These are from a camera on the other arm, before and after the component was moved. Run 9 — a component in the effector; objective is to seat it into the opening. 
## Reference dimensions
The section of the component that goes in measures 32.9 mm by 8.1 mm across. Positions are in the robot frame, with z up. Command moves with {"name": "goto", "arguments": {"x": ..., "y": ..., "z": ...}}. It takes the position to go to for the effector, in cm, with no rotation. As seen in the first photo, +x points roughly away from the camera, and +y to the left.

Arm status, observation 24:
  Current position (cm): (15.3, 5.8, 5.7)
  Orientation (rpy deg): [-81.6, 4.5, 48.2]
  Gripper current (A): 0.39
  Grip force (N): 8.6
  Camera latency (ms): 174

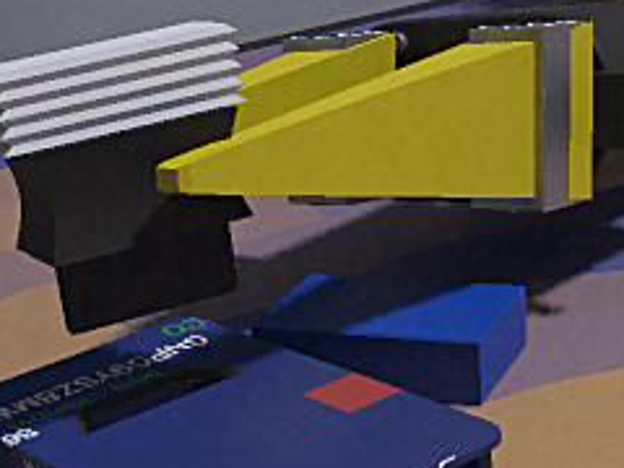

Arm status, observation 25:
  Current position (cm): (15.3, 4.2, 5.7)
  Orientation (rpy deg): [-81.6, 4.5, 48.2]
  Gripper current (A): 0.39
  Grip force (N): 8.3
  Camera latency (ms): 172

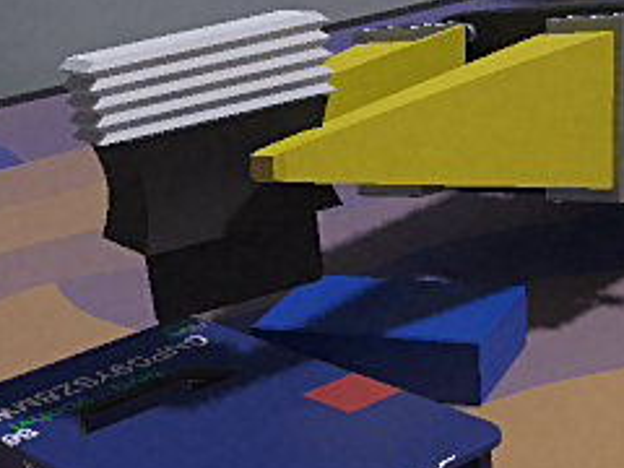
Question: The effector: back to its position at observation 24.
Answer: {"name": "goto", "arguments": {"x": 15.3, "y": 5.8, "z": 5.7}}
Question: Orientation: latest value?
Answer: [-81.6, 4.5, 48.2]
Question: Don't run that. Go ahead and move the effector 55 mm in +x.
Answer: {"name": "goto", "arguments": {"x": 20.8, "y": 4.2, "z": 5.7}}
